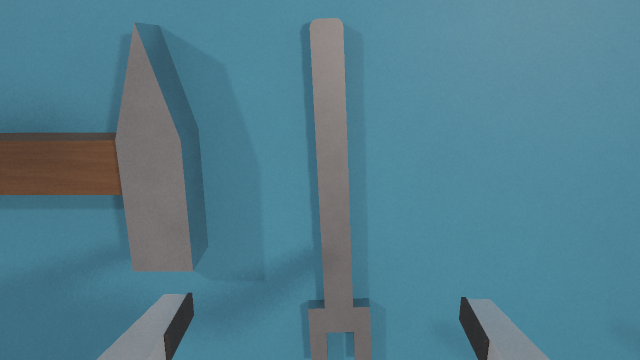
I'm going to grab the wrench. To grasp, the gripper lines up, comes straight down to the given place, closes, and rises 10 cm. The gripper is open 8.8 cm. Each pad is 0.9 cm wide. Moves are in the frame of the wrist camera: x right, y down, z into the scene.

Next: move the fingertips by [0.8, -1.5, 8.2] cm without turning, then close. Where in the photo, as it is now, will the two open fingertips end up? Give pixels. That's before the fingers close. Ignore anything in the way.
[253, 231] and [426, 233]

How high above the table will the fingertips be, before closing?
1.7 cm

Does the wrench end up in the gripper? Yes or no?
No
